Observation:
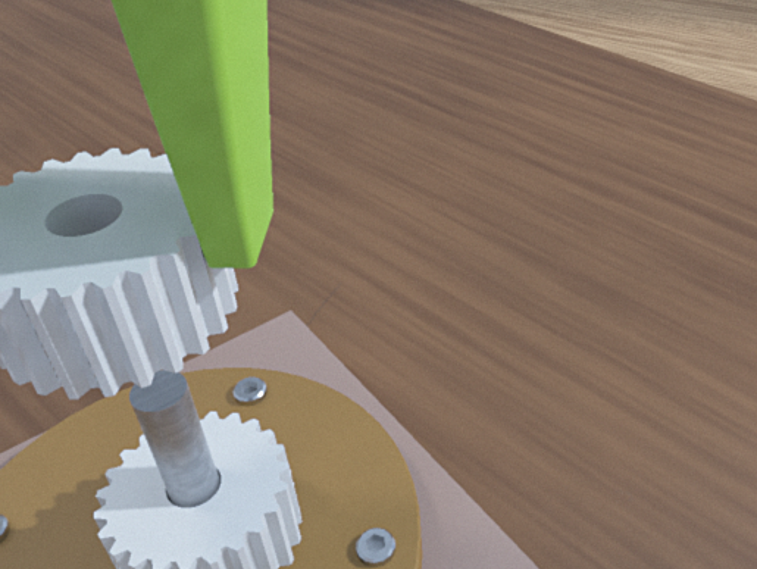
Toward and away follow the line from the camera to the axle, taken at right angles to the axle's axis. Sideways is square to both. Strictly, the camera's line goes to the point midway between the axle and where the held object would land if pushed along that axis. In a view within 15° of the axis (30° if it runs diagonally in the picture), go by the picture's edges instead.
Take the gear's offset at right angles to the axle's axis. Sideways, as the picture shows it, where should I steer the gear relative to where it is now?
Further right
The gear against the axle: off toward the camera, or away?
away
